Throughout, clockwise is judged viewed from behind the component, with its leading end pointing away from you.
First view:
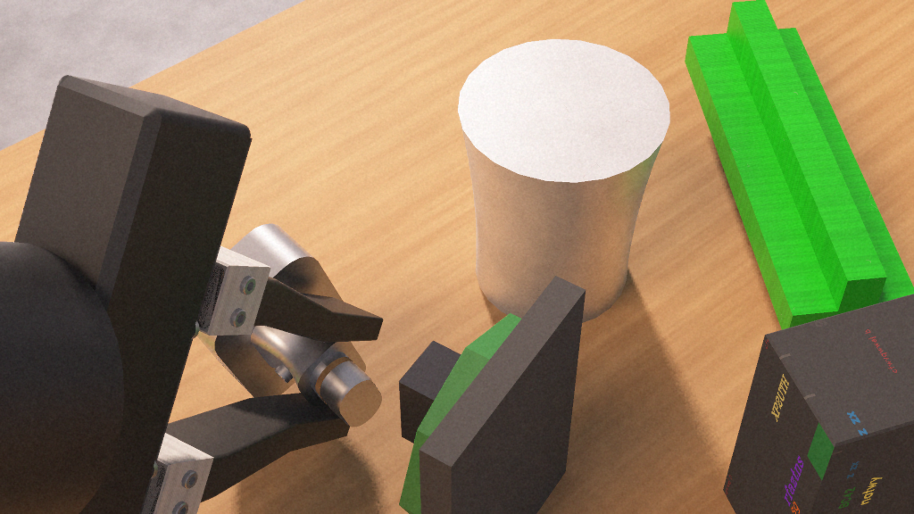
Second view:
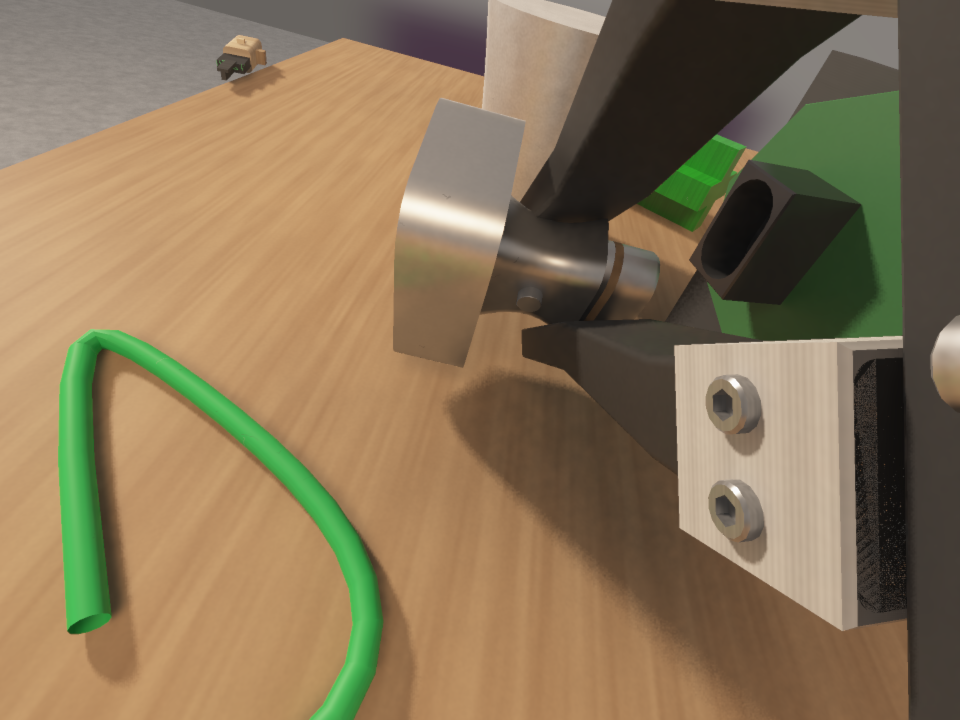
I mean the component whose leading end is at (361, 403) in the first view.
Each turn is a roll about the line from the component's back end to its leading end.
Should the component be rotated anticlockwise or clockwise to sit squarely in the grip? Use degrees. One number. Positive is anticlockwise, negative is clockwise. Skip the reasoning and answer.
-31
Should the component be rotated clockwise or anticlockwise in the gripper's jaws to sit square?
clockwise
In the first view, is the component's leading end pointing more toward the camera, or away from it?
toward
